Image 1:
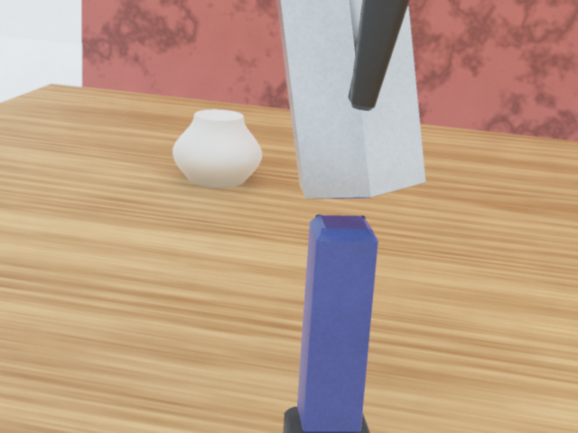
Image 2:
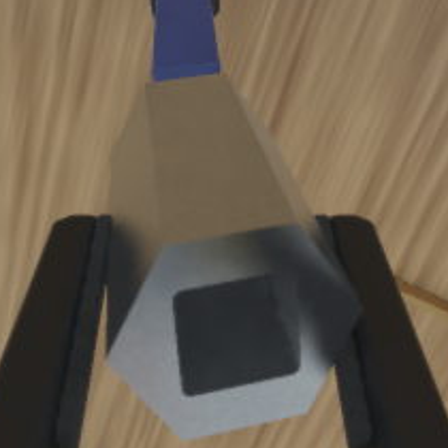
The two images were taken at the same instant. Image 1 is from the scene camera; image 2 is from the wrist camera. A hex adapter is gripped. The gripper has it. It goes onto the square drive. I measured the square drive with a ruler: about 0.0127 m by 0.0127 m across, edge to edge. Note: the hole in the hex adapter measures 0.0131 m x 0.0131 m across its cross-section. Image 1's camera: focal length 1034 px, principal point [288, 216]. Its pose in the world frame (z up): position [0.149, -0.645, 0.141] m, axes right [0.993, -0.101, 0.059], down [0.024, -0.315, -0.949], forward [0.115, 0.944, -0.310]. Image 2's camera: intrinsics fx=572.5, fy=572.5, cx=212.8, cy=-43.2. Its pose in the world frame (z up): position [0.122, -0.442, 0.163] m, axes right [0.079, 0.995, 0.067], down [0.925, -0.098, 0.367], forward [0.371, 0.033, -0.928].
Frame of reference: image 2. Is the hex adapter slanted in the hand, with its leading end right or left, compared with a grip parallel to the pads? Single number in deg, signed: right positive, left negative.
-9
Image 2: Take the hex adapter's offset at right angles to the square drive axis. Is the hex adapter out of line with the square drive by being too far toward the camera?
No
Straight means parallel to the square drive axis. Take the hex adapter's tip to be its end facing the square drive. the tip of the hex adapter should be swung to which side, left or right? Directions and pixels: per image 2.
right
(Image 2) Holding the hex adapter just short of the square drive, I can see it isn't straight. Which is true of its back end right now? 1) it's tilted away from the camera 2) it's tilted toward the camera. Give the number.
2
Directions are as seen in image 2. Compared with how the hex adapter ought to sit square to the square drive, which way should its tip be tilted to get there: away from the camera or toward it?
Toward it
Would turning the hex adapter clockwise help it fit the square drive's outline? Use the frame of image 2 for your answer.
No.
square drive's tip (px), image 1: [344, 222]
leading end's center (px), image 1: [360, 185]
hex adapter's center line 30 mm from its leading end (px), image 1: [344, 36]
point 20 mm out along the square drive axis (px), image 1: [351, 127]
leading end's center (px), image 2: [191, 141]
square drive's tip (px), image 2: [189, 100]
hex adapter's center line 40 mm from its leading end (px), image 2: [238, 332]
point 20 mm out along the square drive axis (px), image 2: [192, 179]
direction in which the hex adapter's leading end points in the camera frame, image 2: [-0.16, -0.19, 0.97]
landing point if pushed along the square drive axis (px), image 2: [189, 113]
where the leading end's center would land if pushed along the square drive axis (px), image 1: [357, 222]
